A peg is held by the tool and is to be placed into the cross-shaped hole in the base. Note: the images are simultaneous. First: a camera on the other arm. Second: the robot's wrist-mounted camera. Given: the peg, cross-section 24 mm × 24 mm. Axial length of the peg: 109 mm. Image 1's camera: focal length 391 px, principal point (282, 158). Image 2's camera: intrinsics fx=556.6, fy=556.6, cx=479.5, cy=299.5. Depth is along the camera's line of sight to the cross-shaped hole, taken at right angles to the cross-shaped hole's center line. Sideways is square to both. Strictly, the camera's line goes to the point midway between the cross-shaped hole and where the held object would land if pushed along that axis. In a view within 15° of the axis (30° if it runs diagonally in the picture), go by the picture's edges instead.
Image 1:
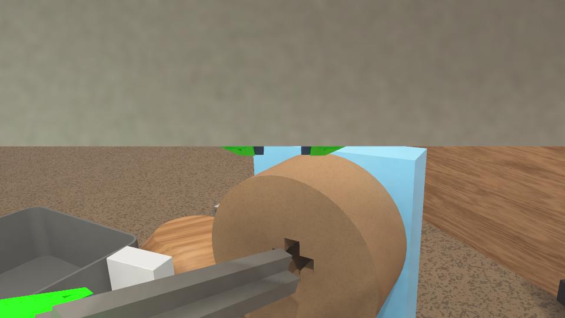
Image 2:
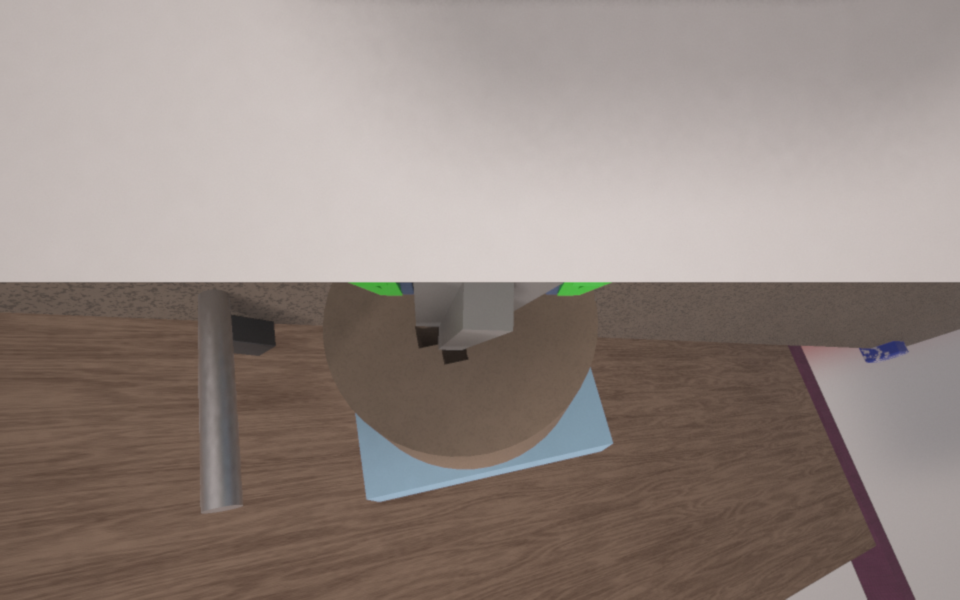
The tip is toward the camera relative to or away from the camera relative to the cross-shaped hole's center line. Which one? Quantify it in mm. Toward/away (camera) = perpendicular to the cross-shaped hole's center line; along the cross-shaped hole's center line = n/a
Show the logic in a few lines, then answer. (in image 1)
Image 1: tip at (279, 273), cross-shaped hole at (292, 261)
Image 2: tip at (450, 315), cross-shaped hole at (449, 330)
Let g be the gap along the axis, d the offset away from image 1's camera, and s the offset downward in image 1
s ≈ -0.1 mm
In image 1 it looks 8.9 mm out along the axis: 0.68 g + 0.74 d = 8.9
In image 2 it looks 1.4 mm across the axis (right is positive): 0.68 d - 0.74 s = 1.4
Solving: g = 11.0 mm, d = 1.9 mm
Answer: away, 1.9 mm

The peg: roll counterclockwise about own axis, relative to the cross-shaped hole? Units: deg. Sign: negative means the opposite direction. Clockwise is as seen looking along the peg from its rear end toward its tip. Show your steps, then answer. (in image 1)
Across its tip, its midline runs from (272, 294) to (286, 251)
Matched to the cross-shaped hole, that would run from (276, 296) to (281, 249)
So it's rolled about 13° clockwise
Answer: -13

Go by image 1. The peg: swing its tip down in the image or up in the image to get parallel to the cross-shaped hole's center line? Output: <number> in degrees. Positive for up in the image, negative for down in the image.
14
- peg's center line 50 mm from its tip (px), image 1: (206, 298)
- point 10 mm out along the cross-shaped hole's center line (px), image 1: (282, 270)
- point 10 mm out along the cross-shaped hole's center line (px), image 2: (447, 321)
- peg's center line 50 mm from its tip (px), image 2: (461, 298)
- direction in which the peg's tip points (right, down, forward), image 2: [-0.11, 0.12, 0.99]
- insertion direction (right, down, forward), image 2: [0.02, 0.37, 0.93]
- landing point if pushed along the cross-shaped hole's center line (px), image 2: (452, 326)
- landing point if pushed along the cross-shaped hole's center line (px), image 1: (290, 262)

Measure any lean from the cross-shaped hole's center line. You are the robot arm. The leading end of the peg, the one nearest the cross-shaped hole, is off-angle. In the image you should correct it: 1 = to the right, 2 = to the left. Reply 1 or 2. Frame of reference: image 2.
1

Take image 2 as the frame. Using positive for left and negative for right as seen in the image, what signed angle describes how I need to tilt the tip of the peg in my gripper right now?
-4°
